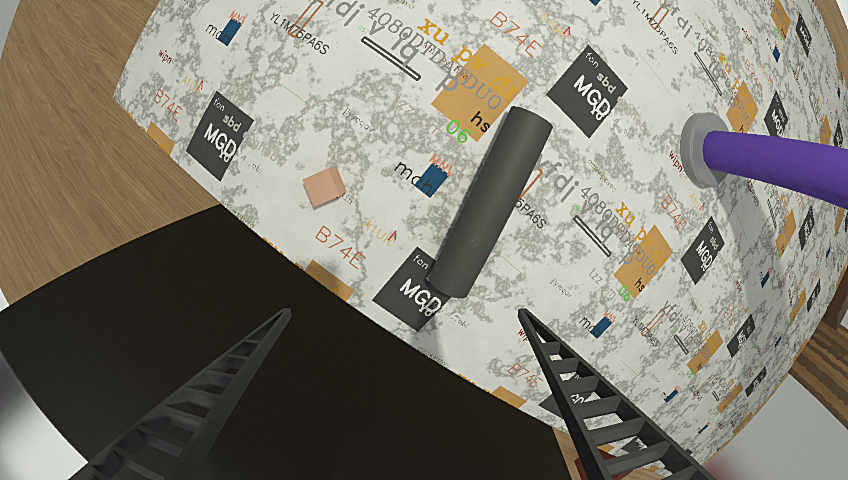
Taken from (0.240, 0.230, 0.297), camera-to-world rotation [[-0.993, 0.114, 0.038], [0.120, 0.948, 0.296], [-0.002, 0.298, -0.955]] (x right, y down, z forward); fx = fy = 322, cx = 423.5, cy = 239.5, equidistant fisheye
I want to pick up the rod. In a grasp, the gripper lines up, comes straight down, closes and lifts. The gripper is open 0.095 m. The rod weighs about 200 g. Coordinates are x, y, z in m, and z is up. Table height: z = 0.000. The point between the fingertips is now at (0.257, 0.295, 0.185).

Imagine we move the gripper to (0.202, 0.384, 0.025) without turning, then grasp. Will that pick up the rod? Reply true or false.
false

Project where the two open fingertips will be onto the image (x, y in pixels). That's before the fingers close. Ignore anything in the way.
(433, 303) and (529, 300)

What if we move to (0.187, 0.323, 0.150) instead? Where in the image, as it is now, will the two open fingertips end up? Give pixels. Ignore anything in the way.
(456, 313) and (613, 303)

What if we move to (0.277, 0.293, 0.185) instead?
(251, 308) and (469, 313)

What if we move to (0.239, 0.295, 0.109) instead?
(363, 249) and (514, 247)

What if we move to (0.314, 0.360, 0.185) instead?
(242, 410) and (404, 428)

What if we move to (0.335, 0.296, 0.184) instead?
(173, 315) and (335, 330)

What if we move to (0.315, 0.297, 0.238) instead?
(131, 381) and (358, 430)

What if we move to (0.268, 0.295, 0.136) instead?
(305, 270) and (475, 270)
